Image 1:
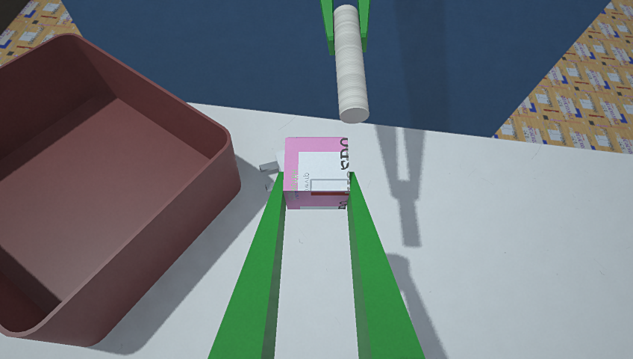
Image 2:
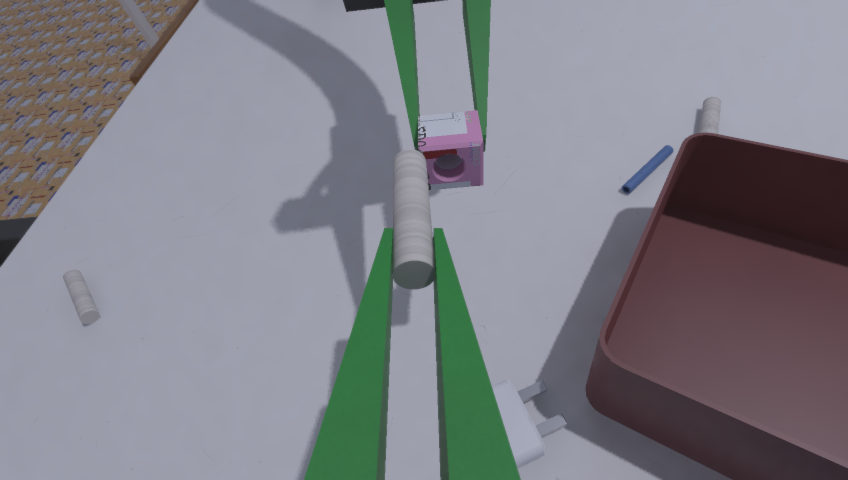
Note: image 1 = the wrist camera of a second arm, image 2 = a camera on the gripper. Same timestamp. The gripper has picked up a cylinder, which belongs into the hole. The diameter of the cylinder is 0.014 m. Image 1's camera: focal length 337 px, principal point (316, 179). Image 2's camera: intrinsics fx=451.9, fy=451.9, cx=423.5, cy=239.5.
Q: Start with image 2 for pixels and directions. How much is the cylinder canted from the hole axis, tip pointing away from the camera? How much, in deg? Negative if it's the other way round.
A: 2
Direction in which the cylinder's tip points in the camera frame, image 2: [-0.05, -0.69, 0.72]
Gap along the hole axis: 10.4 mm
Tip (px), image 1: (354, 116)
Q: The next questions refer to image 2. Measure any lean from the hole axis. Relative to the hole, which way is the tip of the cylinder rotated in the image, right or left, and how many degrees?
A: Left, 2 degrees
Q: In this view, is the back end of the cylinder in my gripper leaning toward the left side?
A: No
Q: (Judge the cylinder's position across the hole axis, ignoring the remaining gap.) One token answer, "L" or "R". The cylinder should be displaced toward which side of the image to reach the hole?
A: R
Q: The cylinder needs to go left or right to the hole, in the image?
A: Right
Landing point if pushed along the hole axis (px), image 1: (355, 135)
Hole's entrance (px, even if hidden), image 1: (319, 147)
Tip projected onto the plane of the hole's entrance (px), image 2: (409, 149)
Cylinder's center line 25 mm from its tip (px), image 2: (411, 200)
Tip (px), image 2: (409, 163)
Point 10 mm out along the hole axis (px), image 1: (319, 130)
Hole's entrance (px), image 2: (449, 168)
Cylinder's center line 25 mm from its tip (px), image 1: (350, 73)
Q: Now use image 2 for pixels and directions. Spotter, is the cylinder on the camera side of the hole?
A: Yes
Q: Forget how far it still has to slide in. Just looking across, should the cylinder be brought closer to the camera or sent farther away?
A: farther away
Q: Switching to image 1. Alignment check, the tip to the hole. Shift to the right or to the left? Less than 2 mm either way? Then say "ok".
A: Left
